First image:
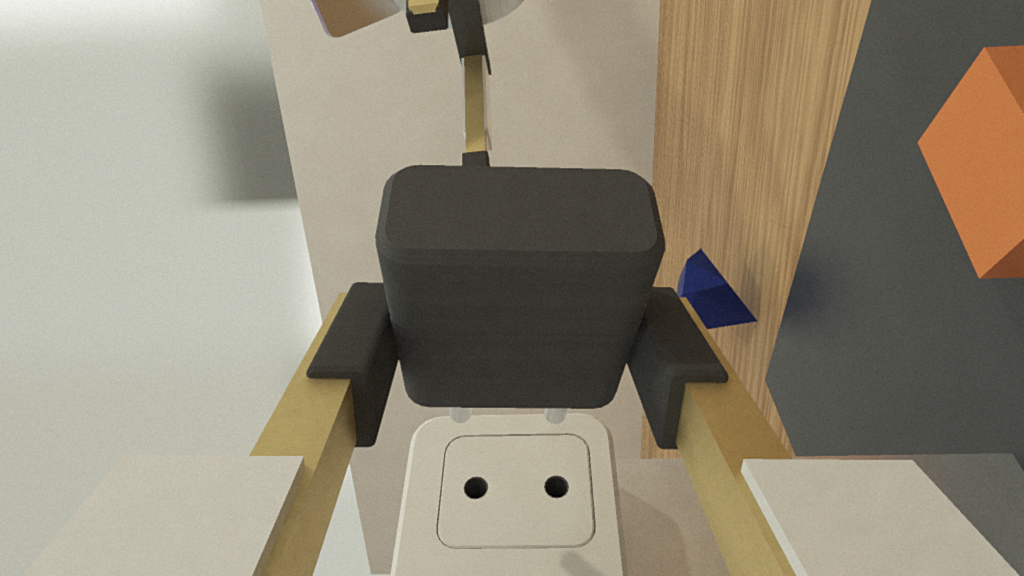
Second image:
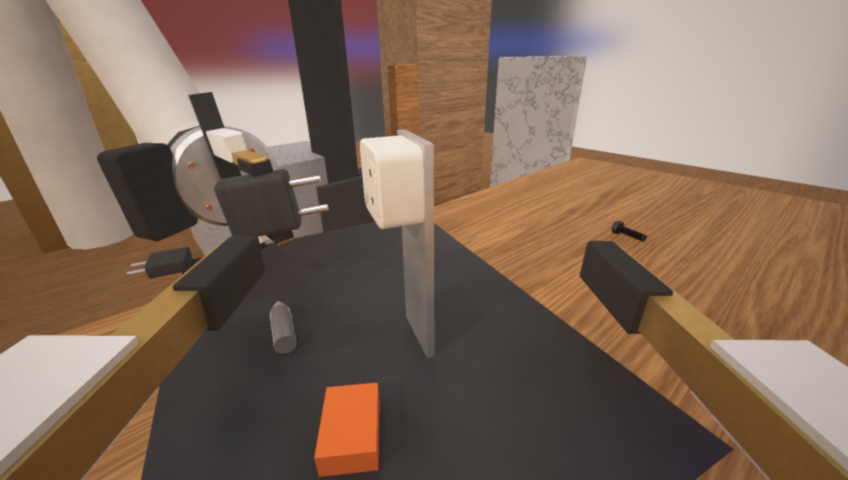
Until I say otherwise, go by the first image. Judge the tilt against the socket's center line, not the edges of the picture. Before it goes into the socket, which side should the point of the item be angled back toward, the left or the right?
It should be angled back toward the right.

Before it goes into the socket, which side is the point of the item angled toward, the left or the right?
It's angled toward the left.

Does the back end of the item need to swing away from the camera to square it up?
Yes

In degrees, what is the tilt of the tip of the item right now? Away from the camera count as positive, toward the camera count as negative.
+8°
